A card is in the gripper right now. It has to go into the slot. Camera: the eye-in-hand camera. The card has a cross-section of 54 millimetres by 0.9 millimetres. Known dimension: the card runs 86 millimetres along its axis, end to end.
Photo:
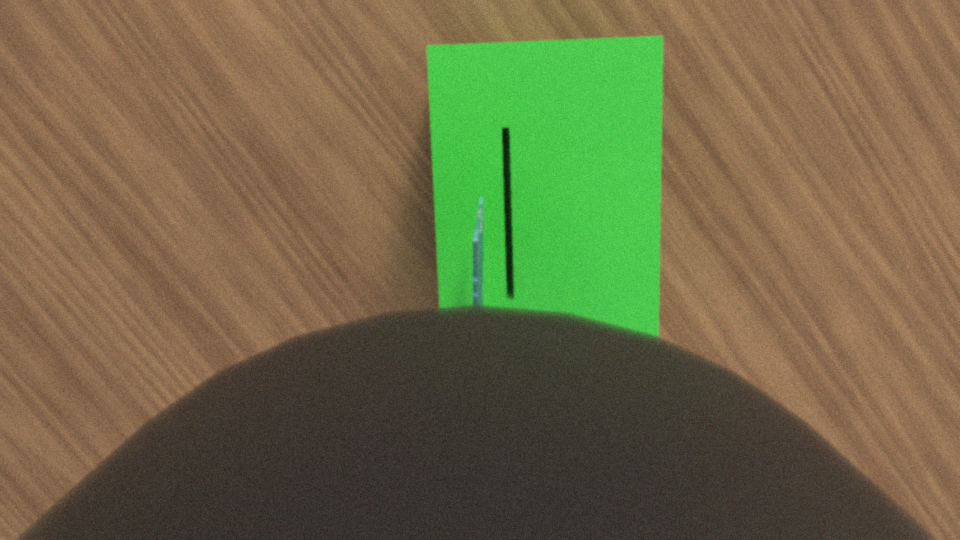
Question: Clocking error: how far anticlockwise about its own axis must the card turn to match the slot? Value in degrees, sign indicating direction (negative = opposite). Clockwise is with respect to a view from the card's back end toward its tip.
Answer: 2
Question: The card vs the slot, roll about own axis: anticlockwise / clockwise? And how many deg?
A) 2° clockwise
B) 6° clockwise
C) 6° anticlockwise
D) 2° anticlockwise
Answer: A
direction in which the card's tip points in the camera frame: [0.02, -0.20, 0.98]
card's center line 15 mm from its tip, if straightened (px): (481, 293)
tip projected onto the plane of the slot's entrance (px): (482, 276)
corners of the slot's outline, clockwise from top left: (501, 127), (509, 127), (514, 299), (506, 299)
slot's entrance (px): (508, 215)
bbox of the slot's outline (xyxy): [501, 127, 514, 299]
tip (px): (481, 282)
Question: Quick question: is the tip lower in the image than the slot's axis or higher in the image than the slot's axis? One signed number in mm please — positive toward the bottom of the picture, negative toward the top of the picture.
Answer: 19.9
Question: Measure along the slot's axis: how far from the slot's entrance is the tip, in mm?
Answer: Unclear when looking along the axis: about 0 to 19 mm. A look from the side would help.
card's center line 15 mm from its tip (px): (481, 293)
